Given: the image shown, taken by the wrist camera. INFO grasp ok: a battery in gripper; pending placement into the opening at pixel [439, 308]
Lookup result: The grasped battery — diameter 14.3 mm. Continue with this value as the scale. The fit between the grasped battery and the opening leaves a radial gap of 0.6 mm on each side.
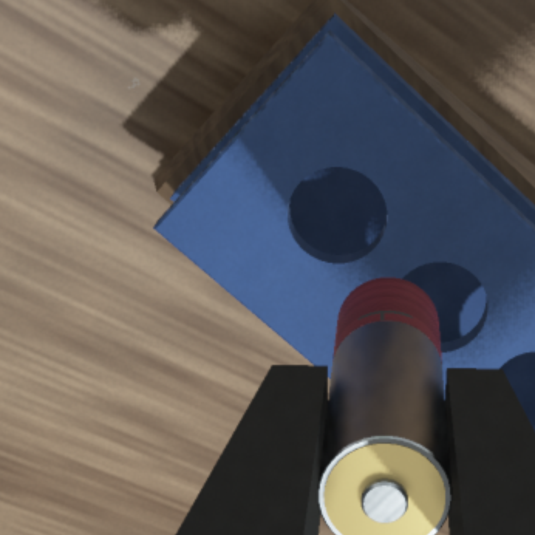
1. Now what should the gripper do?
Move the battery 8 mm right and 6 mm farther from the camera. Then guide it straight in.
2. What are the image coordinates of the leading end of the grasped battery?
(387, 324)
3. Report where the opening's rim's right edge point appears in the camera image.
(487, 306)
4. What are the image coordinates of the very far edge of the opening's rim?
(440, 352)
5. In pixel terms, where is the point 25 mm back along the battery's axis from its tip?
(386, 398)
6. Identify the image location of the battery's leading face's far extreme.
(390, 370)
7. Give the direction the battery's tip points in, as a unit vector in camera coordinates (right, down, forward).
[0.01, -0.41, 0.91]
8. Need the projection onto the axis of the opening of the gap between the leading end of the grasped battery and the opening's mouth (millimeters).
23
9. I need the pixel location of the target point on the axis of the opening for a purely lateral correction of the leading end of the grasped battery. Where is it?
(444, 364)
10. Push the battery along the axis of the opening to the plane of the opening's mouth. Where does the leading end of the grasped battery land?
(388, 271)
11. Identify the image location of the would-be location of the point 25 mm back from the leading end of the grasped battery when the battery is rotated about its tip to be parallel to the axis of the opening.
(386, 398)
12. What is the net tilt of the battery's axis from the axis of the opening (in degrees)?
0.0
